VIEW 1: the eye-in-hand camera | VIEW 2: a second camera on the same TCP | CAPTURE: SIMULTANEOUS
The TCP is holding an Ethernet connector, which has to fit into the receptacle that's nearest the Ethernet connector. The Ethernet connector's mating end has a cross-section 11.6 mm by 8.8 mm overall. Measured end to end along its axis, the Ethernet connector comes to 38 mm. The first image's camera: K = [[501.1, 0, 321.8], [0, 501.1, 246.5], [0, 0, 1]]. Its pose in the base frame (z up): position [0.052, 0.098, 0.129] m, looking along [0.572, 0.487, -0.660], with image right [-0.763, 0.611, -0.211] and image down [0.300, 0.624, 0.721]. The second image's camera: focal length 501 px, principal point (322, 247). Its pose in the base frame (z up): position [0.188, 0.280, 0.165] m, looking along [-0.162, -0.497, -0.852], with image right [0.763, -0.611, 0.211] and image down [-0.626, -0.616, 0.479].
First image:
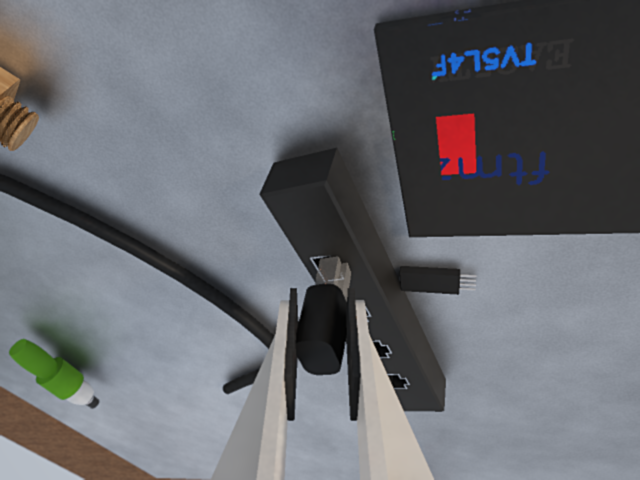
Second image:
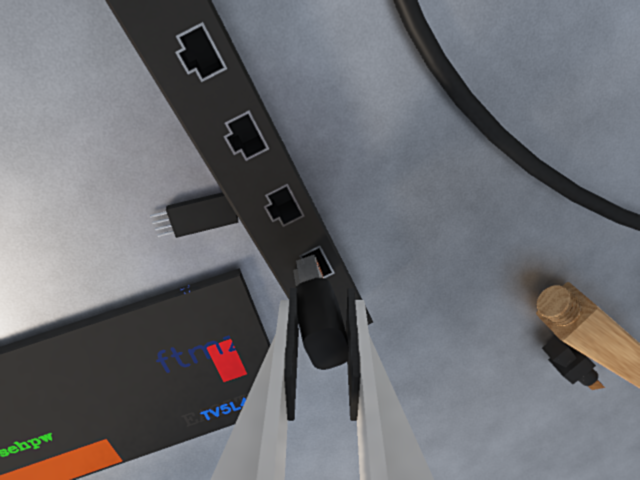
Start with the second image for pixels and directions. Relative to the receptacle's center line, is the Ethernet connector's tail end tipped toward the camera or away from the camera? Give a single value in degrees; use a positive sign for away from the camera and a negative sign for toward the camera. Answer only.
+5
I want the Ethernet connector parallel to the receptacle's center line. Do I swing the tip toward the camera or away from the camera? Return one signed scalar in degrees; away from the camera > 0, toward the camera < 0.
+5
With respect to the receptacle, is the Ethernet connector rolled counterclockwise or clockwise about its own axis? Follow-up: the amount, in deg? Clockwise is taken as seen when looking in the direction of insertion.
Clockwise, 5°
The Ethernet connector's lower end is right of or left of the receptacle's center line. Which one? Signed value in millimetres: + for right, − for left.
-2.9
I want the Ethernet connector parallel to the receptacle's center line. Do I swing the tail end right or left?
Right
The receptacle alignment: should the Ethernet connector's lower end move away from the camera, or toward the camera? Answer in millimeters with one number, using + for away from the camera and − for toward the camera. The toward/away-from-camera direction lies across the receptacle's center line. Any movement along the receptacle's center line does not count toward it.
-0.4
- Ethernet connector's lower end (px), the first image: (334, 269)
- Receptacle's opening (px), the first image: (327, 268)
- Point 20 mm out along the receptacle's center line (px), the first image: (314, 314)
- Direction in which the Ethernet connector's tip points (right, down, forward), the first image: [0.15, -0.66, 0.74]
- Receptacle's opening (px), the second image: (317, 264)
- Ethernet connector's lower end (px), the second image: (310, 269)
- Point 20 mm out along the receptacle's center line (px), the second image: (329, 296)
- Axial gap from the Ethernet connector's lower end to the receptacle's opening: 0.8 mm
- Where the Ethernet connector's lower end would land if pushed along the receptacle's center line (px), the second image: (309, 268)
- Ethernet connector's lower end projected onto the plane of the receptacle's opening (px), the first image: (334, 267)
